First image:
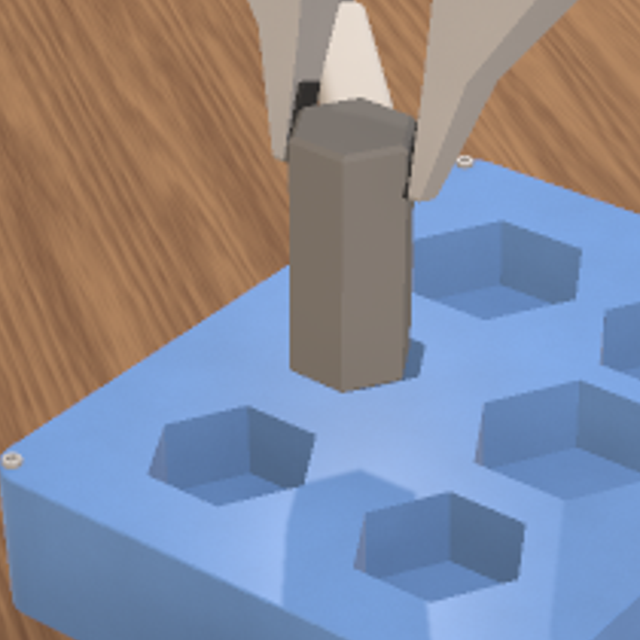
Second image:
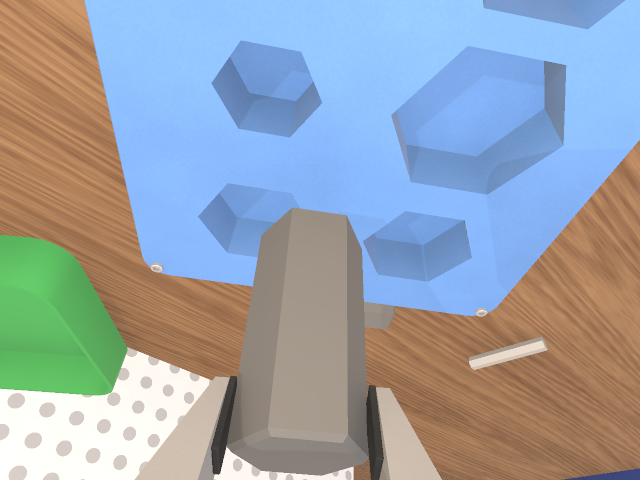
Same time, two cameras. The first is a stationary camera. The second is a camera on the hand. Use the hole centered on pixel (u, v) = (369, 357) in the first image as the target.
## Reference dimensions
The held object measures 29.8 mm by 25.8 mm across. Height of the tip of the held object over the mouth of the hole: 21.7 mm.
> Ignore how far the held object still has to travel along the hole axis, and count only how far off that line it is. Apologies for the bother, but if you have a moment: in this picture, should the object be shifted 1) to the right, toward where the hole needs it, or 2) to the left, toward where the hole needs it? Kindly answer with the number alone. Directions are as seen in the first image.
1

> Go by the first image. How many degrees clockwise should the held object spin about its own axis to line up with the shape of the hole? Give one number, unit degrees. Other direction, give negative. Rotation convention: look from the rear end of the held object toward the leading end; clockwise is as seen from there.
-0.5

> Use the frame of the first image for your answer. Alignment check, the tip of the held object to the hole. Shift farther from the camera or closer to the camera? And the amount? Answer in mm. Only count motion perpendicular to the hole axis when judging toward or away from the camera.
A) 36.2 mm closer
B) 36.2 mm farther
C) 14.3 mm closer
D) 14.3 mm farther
B

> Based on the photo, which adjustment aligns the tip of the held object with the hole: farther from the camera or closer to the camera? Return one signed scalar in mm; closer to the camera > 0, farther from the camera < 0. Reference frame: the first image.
-36.2

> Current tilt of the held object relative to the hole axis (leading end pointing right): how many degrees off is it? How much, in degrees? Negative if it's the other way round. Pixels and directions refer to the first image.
-1.1
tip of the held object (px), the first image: [350, 361]
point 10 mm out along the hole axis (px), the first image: [369, 322]
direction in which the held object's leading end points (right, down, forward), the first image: [-0.02, 0.79, 0.61]
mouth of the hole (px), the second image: [267, 93]
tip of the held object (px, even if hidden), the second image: [312, 239]
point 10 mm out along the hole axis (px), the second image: [262, 113]
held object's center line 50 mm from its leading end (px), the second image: [301, 408]
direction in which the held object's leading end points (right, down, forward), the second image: [0.03, -0.75, 0.66]
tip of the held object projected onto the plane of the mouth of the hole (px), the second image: [316, 189]
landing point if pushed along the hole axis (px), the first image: [351, 439]
